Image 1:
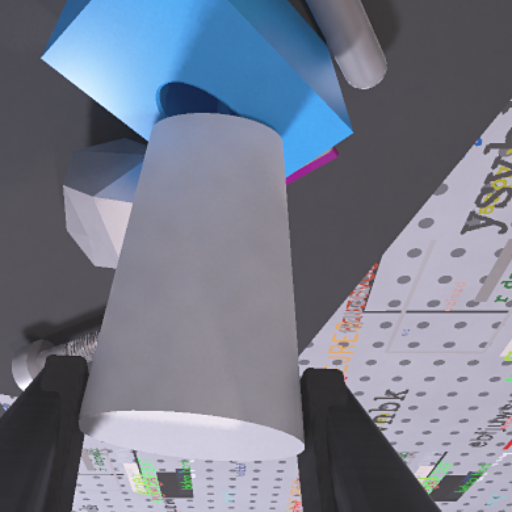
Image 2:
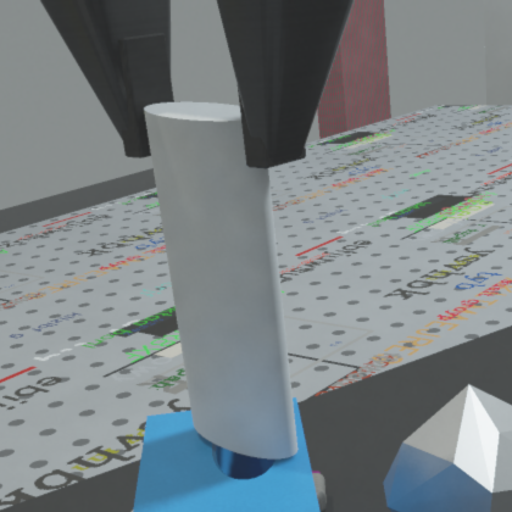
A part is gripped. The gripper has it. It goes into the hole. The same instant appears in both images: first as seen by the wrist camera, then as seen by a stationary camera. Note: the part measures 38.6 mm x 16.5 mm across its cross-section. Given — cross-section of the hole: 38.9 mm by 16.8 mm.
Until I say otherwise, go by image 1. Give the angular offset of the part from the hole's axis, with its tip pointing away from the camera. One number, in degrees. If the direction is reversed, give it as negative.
3.1
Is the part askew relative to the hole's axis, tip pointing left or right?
Right
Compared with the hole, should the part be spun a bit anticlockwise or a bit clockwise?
clockwise
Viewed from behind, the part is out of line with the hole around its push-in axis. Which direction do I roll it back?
Clockwise
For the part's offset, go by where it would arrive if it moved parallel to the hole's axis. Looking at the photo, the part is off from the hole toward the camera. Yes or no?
No
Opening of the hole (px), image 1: [211, 129]
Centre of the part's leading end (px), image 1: [216, 138]
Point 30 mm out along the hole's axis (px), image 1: [211, 200]
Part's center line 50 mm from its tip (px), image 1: [205, 264]
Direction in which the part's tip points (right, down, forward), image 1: [0.08, -0.68, 0.73]
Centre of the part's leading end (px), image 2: [243, 434]
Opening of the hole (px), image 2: [245, 445]
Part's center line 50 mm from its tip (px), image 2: [221, 266]
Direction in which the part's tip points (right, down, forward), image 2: [0.08, 0.90, 0.44]
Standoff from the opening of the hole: 2.4 mm
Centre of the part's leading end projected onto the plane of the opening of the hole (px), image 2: [244, 442]
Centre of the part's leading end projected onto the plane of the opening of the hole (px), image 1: [216, 133]
